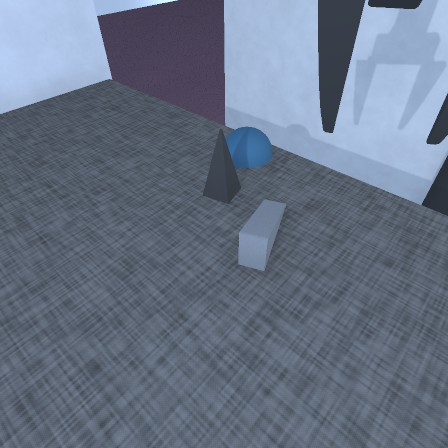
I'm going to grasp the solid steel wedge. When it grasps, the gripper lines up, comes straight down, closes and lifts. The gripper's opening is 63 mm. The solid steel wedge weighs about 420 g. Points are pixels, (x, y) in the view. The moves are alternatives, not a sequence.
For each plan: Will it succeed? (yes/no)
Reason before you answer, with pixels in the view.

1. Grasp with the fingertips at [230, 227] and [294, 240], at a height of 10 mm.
Way in: clear.
The fingers overlap it by 18 mm from their tips.
Width at the pads: 24 mm
Once gripped, the pads press on it head-on.
Weight: about 420 g
Center of mass: [261, 231], 1 mm horizontally from the middle of where it's gripped
The pads can hold that.
Answer: yes

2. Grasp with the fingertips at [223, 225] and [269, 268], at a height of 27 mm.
Way in: clear.
The fingers overlap it by 14 mm from their tips.
They meet a corner or a slope.
That's too steep for friction to hold.
Answer: no
